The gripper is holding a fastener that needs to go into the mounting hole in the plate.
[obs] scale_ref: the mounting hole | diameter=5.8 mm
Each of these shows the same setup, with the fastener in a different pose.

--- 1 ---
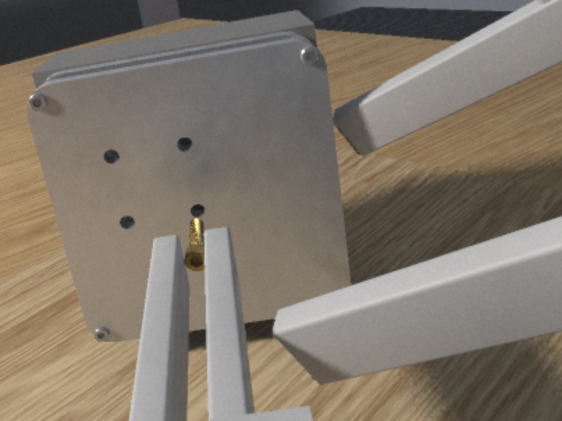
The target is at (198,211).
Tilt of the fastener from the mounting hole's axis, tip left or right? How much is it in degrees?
0°
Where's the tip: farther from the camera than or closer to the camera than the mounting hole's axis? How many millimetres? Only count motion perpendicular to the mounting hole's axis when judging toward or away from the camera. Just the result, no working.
2.9 mm closer
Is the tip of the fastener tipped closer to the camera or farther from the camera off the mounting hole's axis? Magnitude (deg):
0°
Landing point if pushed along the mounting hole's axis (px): (196,204)

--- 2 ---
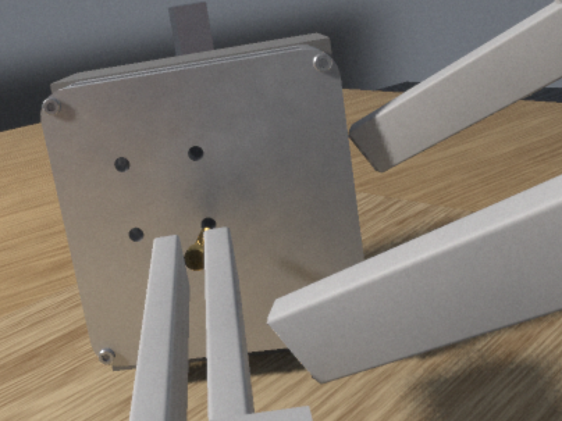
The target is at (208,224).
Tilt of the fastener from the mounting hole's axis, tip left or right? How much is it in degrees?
5° right
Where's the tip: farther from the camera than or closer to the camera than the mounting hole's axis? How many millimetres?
0.0 mm
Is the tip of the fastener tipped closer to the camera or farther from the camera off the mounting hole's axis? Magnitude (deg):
2° farther
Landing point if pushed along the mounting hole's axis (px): (208,224)

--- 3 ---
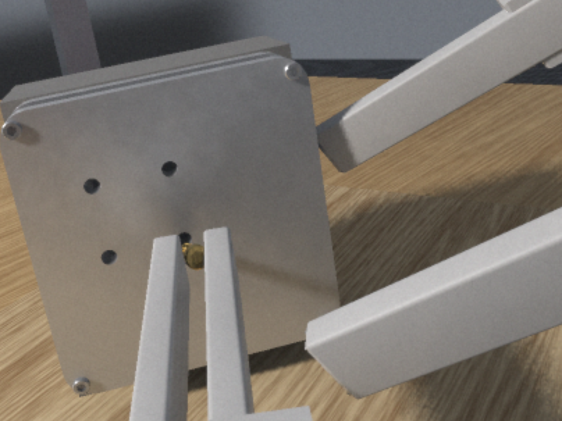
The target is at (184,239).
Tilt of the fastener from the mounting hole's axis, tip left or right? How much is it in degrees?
6° left
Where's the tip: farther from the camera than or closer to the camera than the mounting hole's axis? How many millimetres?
1.7 mm farther
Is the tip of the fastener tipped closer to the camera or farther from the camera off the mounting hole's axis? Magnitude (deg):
19° farther
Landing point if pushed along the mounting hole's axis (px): (185,244)

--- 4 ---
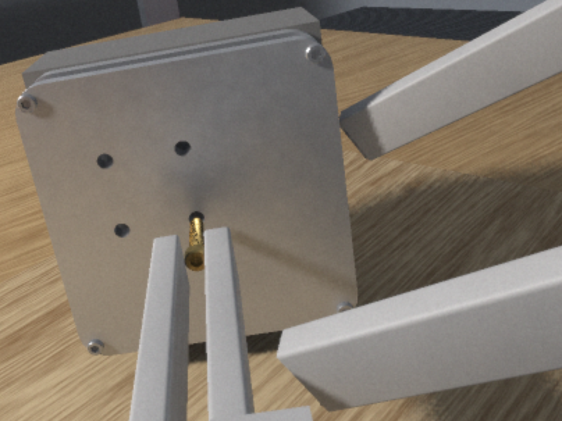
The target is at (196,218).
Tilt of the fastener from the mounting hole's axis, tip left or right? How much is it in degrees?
0°
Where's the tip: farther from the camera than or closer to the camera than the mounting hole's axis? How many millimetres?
0.0 mm
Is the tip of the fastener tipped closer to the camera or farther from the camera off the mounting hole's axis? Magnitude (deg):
0°
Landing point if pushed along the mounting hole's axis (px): (196,218)

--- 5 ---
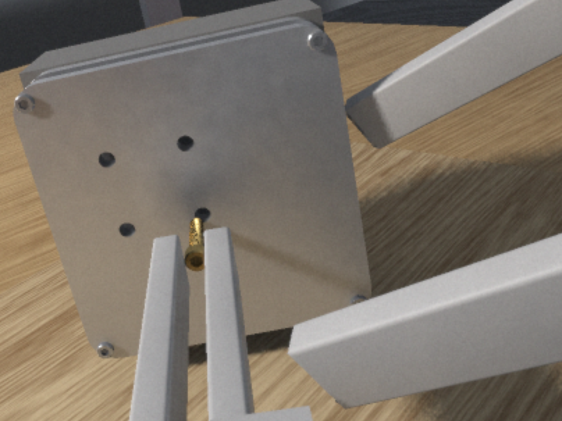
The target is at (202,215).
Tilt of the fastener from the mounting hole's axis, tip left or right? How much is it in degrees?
0°
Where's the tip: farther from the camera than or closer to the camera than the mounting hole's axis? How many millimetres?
3.5 mm farther
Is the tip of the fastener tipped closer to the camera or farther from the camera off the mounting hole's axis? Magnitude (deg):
0°
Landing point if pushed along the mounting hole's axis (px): (196,223)

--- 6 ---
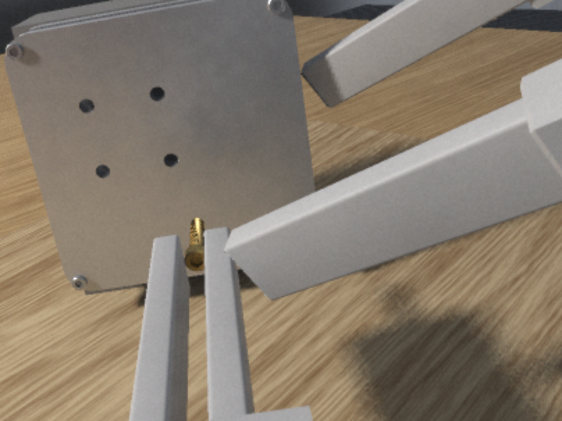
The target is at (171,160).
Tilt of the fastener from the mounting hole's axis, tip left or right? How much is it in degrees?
0°
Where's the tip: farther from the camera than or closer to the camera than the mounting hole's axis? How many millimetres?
11.8 mm farther
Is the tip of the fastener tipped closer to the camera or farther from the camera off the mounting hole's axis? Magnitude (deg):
0°
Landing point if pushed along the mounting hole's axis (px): (197,189)
